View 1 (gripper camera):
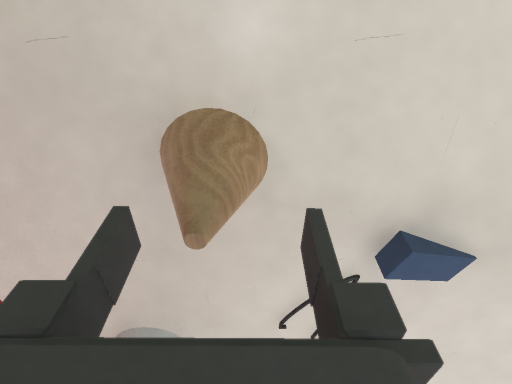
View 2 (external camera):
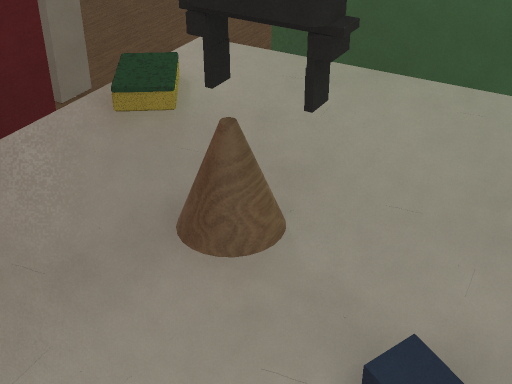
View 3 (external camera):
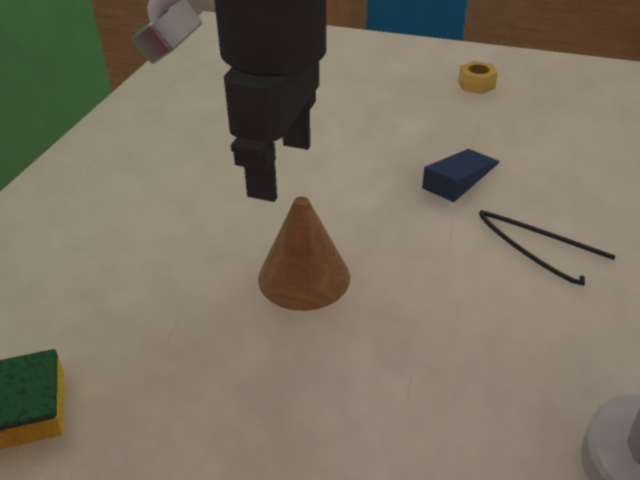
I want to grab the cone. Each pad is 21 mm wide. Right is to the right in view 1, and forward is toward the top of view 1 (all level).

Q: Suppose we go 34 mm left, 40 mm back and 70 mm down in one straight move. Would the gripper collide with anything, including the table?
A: Yes.
